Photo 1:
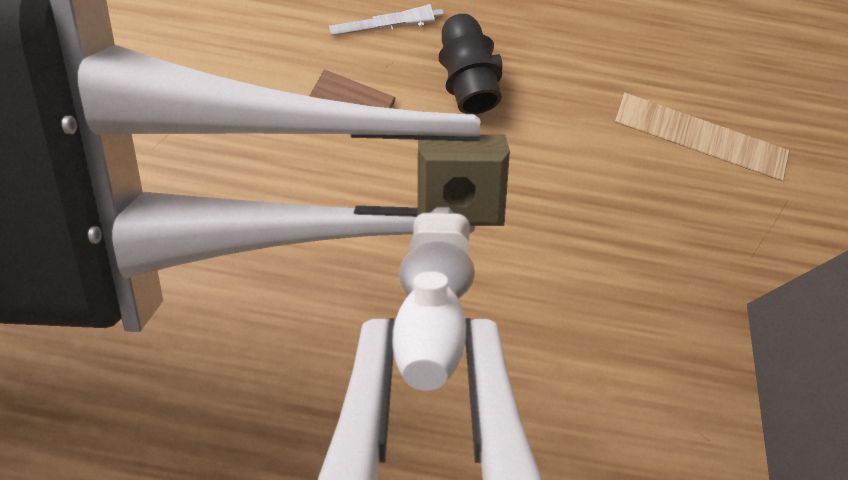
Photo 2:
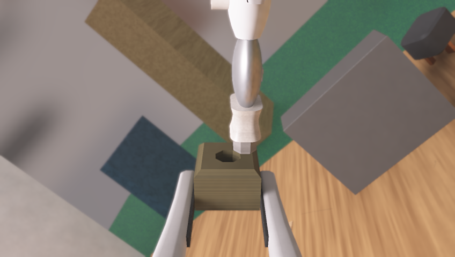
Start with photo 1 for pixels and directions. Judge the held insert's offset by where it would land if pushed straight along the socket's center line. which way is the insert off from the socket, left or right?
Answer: left
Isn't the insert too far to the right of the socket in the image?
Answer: No
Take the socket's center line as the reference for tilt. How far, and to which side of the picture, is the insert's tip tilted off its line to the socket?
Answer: 4° to the right
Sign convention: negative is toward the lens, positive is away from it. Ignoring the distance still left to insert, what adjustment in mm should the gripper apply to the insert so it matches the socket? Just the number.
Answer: -6
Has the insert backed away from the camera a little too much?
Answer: Yes
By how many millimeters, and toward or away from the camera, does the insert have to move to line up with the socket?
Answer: 6 mm toward the camera.
